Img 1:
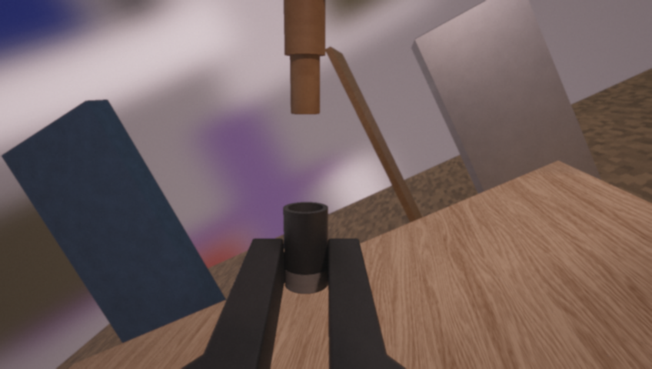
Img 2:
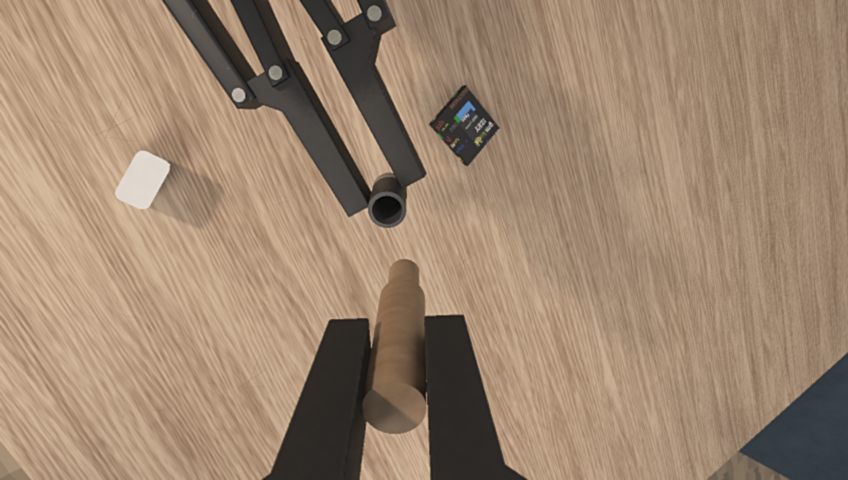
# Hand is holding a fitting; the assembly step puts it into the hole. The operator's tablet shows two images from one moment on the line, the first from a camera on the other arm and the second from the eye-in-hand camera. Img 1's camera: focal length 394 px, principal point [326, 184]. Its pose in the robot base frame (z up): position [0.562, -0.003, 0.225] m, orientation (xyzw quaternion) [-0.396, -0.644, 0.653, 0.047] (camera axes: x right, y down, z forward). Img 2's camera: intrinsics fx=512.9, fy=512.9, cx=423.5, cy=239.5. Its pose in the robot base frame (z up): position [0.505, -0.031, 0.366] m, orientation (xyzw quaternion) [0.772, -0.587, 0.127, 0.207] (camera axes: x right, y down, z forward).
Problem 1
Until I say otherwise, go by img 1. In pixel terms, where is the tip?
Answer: [305, 113]

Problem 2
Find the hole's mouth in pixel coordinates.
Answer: [305, 207]

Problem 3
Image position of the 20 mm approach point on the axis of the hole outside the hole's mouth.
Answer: [304, 138]

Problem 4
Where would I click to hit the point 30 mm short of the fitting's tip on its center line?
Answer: [304, 8]

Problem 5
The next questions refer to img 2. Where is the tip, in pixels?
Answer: [404, 272]

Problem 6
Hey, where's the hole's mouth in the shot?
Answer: [387, 210]

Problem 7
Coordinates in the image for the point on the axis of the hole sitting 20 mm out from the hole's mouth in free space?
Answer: [384, 232]

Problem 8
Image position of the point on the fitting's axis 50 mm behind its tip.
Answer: [396, 373]

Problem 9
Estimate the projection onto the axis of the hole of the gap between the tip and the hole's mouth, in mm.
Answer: 26.4 mm

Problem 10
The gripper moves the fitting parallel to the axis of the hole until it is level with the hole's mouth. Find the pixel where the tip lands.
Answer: [405, 238]

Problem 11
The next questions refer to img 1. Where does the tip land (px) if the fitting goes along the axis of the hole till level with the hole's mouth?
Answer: [306, 197]

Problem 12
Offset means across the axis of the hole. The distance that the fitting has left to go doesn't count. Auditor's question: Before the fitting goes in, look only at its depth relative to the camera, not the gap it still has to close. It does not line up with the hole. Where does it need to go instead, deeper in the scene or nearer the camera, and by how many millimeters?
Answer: Nearer the camera, 12.0 mm

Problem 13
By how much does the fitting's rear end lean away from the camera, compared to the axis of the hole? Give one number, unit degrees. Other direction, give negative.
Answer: -1.9

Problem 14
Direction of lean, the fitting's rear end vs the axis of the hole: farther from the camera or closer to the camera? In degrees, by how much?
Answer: Closer, 1.9°
